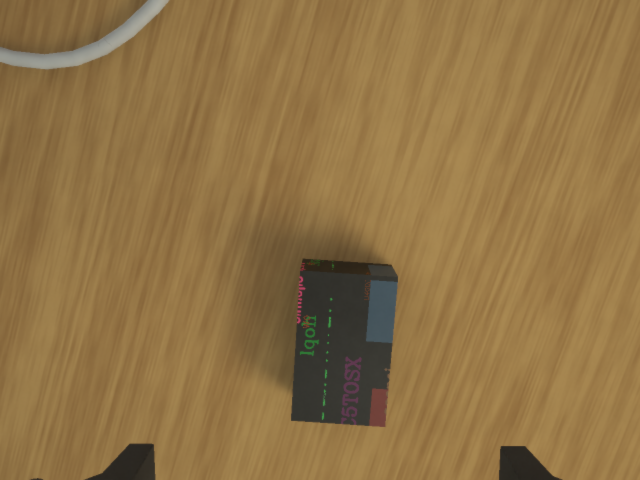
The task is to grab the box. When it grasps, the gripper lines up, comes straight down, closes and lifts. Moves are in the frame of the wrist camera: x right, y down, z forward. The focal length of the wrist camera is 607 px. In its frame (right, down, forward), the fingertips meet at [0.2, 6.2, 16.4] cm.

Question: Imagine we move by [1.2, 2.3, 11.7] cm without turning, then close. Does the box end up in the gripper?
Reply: No.

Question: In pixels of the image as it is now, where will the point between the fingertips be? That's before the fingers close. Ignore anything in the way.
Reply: [349, 423]

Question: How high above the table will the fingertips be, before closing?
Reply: 0.8 cm

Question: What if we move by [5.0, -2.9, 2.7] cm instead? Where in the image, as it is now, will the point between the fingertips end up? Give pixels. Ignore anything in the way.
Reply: [483, 345]

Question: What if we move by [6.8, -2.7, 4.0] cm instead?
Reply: [527, 345]

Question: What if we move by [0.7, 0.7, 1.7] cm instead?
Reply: [348, 471]

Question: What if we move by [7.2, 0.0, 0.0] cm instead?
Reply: [591, 469]

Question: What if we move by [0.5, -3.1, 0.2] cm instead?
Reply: [346, 354]

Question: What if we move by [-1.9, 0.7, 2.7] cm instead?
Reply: [266, 459]
